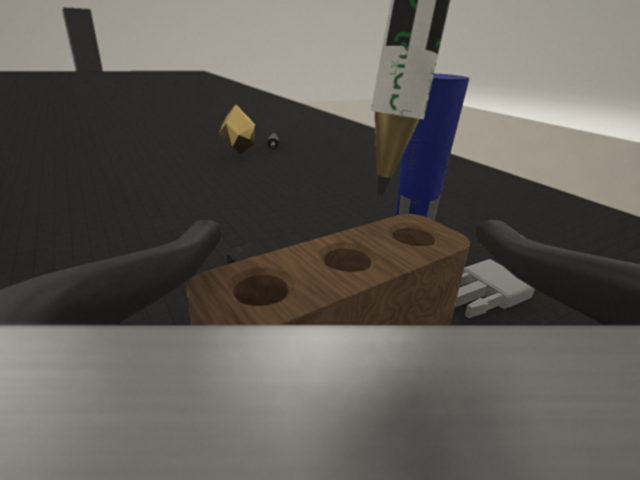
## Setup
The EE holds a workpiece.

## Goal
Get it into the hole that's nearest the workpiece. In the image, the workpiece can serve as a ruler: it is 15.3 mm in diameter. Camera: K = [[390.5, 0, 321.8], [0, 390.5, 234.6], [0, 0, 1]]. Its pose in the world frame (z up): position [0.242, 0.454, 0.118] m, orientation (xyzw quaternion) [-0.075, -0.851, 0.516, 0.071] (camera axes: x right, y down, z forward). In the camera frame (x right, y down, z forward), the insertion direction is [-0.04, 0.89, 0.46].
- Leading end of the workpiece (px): (380, 194)
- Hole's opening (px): (347, 256)
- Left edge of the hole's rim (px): (323, 253)
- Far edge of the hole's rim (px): (349, 244)
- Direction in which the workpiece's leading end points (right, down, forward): [-0.15, 0.94, 0.31]
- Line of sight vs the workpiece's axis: 79°
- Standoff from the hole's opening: 22.0 mm
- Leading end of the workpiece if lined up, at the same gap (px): (352, 193)
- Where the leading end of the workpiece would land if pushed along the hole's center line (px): (373, 256)
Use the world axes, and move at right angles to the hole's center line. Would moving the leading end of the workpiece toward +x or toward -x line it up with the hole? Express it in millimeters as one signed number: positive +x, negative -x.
8.4
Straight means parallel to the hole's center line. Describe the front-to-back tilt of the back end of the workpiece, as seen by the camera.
Leaning away from the camera
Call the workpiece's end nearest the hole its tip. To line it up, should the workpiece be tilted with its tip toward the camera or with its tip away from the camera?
Tilt it 9° with its tip away from the camera.
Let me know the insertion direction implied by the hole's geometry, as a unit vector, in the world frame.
[0.00, 0.00, -1.00]
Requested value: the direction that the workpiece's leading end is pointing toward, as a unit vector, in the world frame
[0.14, 0.13, -0.98]
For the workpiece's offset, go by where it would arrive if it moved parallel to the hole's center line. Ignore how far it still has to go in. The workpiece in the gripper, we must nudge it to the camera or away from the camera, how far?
To the camera, 1.4 mm.
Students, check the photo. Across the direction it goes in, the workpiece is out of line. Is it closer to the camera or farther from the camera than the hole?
Farther
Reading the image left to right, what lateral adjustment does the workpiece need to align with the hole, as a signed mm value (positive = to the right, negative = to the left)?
-8.4 mm
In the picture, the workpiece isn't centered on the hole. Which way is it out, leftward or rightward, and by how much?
Rightward, 8.4 mm
